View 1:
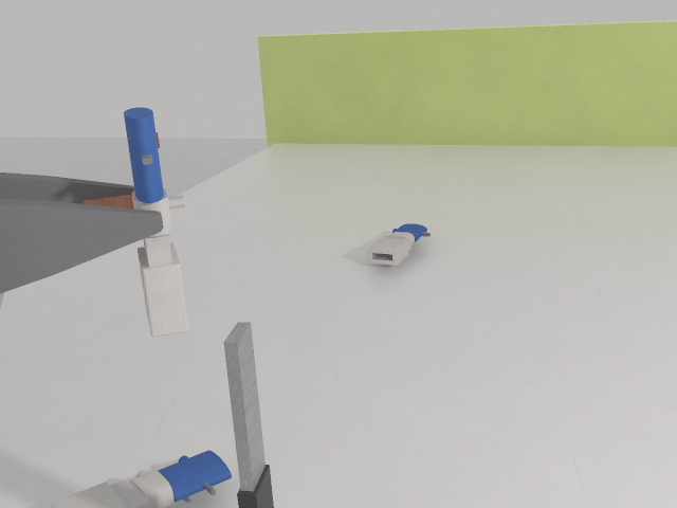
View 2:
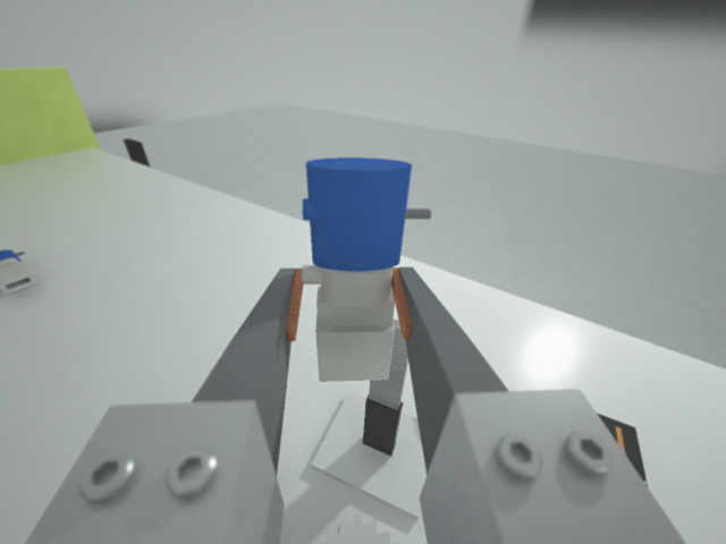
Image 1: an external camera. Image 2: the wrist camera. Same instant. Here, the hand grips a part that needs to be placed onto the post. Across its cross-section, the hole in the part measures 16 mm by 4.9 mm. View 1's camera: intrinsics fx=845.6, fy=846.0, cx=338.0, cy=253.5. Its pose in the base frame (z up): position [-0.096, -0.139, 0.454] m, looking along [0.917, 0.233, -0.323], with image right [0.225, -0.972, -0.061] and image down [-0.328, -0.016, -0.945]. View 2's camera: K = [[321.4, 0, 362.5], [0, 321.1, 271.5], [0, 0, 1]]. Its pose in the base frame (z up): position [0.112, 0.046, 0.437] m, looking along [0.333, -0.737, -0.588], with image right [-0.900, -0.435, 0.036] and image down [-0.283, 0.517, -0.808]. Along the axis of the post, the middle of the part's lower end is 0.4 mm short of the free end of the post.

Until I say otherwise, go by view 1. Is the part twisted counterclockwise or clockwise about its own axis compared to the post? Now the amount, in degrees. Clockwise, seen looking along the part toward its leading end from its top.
26 deg counterclockwise

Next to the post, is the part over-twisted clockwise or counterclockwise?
counterclockwise

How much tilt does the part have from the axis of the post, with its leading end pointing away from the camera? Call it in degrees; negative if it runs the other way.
0

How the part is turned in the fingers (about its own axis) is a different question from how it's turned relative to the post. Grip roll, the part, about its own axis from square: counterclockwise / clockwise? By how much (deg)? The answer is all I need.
0 deg

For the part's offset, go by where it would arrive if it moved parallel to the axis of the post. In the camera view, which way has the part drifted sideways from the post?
To the left

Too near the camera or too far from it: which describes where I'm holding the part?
Too far from it.

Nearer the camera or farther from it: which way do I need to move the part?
Nearer the camera.
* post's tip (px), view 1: [237, 331]
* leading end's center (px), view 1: [167, 321]
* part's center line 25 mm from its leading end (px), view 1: [157, 250]
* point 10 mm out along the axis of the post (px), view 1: [234, 303]
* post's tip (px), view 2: [394, 323]
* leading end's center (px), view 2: [353, 366]
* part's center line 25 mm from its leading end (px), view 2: [355, 313]
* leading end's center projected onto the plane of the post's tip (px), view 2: [353, 367]
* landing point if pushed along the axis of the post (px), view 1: [167, 322]
